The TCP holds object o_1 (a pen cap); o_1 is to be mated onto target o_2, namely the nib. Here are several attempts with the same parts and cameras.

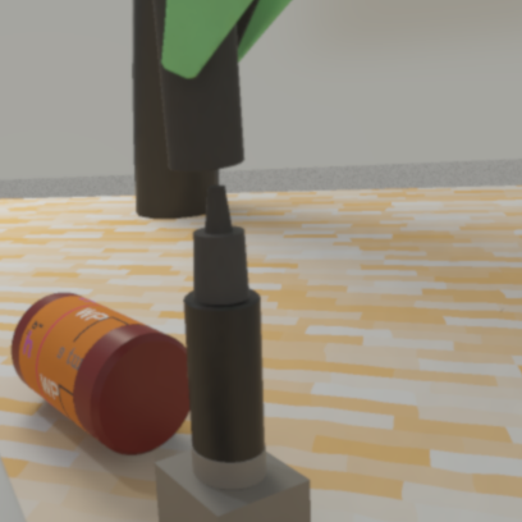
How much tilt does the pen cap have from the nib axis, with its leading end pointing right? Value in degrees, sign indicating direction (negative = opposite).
2
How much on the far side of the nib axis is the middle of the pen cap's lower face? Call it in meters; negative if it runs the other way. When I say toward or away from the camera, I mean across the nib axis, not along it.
-0.0012
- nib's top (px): (216, 186)
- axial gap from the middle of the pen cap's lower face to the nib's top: 0.0052 m

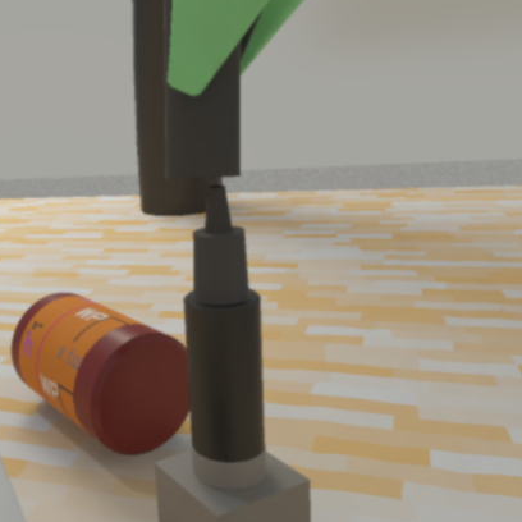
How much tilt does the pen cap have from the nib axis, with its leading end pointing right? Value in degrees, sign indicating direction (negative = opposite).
-2
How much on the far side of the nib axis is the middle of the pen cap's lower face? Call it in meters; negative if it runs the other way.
0.0008
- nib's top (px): (216, 186)
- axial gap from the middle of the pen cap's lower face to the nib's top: 0.0020 m

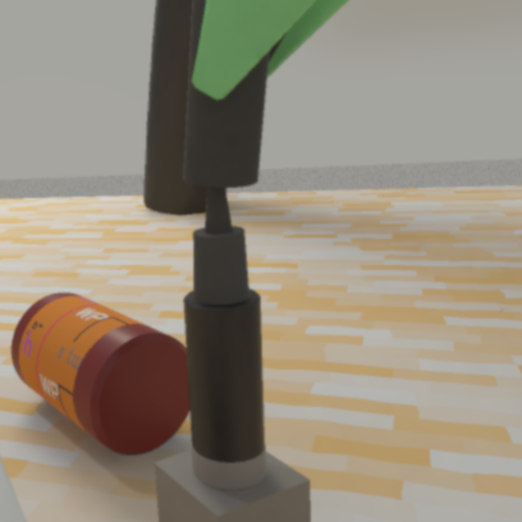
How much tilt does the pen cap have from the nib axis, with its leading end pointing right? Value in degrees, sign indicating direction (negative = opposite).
-6
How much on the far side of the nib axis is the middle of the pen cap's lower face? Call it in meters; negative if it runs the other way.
0.0013
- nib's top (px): (216, 186)
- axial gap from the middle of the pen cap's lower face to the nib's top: 0.0010 m

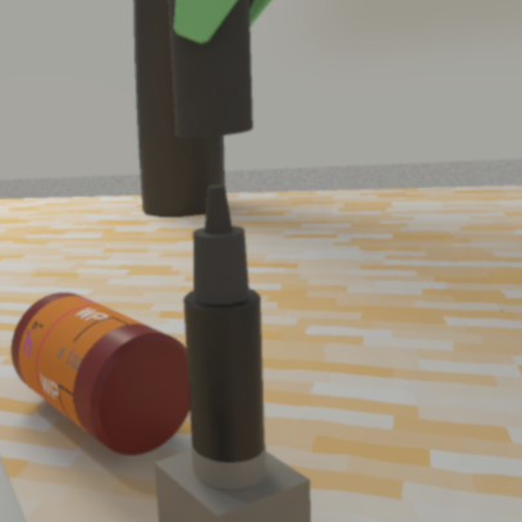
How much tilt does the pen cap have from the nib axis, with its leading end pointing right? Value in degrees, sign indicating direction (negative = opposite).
0
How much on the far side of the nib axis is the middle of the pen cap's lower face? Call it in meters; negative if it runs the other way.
0.0000
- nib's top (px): (216, 186)
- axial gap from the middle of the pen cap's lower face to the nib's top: 0.0119 m

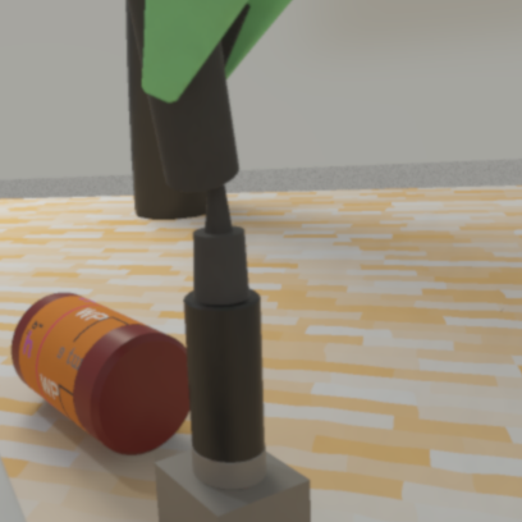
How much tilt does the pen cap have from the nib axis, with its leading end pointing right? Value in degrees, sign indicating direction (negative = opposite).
6
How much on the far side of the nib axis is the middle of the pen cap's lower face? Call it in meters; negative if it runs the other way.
0.0009
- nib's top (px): (216, 186)
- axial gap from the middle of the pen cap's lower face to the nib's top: 0.0026 m

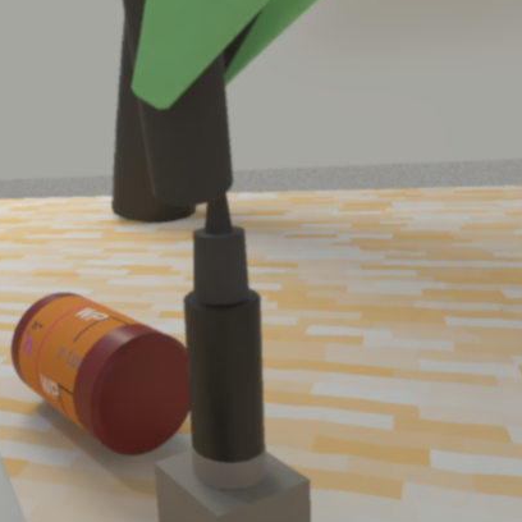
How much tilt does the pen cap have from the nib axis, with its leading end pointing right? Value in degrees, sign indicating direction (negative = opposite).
3
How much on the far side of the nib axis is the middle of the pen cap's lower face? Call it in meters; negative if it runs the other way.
-0.0136
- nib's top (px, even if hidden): (216, 186)
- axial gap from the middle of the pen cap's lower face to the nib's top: 0.0029 m

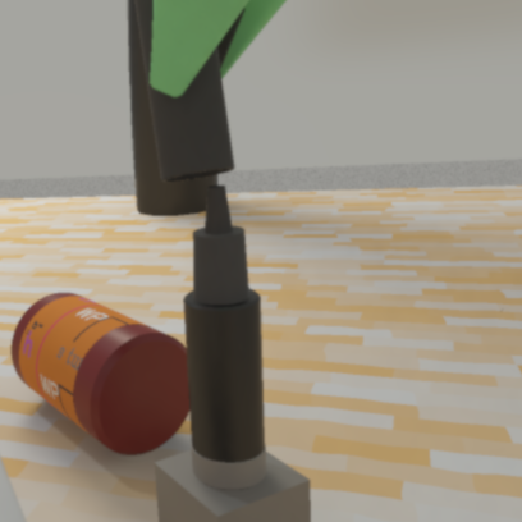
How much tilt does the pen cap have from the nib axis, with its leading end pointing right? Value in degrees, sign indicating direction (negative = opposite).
5
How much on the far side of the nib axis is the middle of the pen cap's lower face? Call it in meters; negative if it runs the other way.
0.0011
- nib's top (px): (216, 186)
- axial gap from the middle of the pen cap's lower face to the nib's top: 0.0026 m

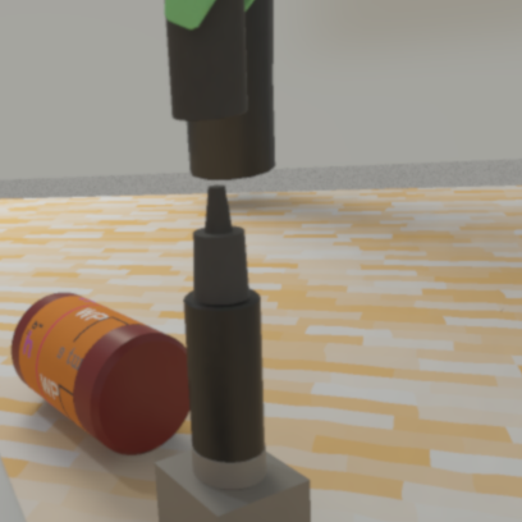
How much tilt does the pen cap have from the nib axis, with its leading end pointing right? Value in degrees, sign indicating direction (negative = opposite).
0
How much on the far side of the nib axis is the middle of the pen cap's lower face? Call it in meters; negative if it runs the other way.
0.0032
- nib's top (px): (216, 186)
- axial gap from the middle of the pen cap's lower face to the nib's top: 0.0157 m
